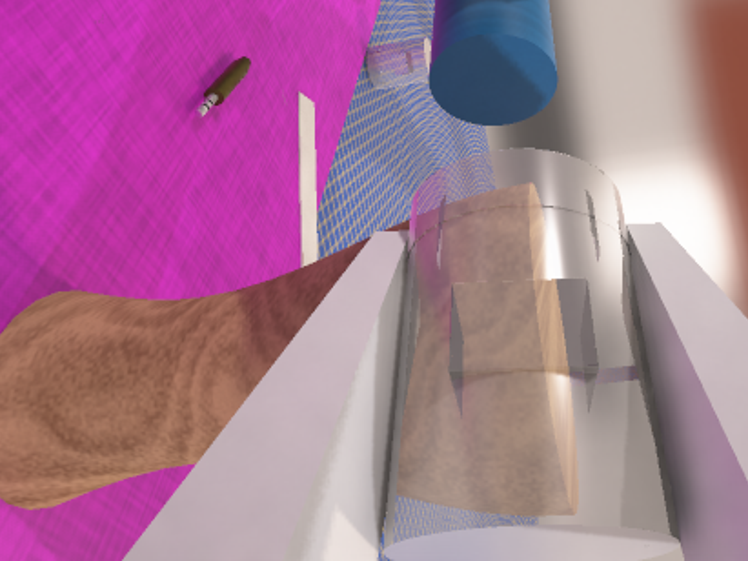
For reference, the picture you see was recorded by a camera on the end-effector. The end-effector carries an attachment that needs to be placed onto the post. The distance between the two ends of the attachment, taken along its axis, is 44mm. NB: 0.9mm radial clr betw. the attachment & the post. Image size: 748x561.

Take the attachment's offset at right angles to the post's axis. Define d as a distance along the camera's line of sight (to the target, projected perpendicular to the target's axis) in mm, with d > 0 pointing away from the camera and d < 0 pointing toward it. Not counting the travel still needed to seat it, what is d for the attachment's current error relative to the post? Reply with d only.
6.4
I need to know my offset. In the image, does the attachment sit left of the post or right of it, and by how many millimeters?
Right of it, 3.1 mm
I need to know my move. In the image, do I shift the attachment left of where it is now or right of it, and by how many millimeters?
Left of it, 3.1 mm
